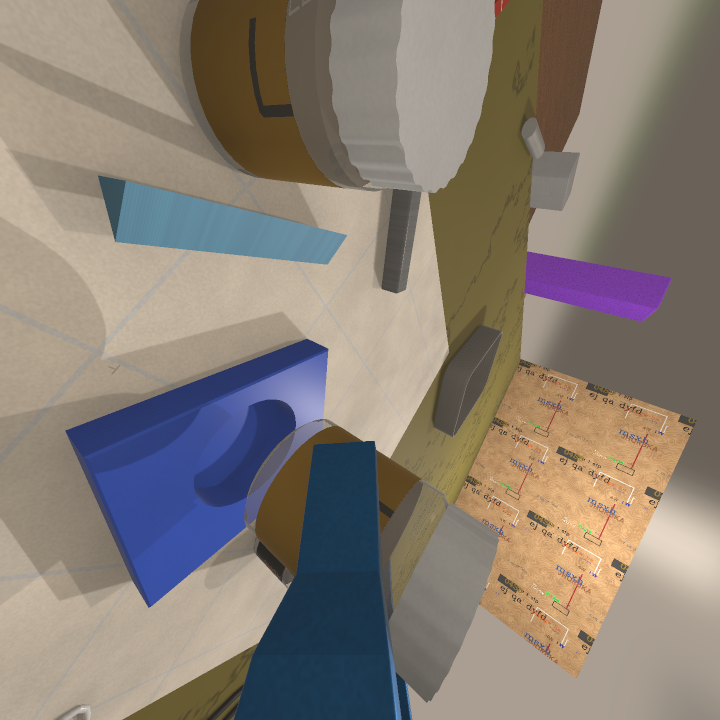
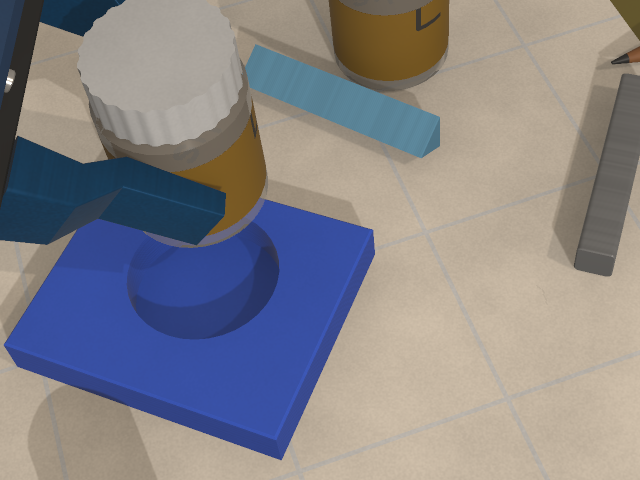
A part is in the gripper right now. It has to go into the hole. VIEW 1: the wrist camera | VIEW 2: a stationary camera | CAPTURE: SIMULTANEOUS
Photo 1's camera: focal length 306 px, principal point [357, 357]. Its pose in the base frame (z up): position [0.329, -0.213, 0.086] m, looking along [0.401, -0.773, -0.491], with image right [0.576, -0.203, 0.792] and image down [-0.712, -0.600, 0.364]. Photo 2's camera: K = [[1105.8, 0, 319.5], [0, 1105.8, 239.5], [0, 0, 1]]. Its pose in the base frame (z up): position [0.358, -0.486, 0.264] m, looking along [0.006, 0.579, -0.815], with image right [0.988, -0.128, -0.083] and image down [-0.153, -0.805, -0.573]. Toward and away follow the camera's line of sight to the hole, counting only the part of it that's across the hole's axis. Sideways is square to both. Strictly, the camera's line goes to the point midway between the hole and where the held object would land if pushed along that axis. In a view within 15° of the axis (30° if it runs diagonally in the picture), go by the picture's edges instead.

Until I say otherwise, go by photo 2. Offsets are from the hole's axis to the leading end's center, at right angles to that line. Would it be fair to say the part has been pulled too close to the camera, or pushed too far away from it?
pushed
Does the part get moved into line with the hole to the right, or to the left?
left
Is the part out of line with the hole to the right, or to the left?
right
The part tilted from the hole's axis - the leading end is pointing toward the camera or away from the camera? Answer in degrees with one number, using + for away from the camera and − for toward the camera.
3
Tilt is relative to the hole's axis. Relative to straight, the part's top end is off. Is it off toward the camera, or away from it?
toward
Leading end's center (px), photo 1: [292, 470]
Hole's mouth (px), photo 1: [252, 452]
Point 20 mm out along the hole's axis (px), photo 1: [289, 483]
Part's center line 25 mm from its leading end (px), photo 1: [357, 522]
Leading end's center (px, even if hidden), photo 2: [198, 191]
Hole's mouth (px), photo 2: [202, 272]
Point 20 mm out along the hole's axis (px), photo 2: [189, 230]
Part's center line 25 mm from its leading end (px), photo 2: [181, 133]
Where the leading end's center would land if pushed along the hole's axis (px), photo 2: [212, 242]
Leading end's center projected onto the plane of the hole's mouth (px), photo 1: [246, 433]
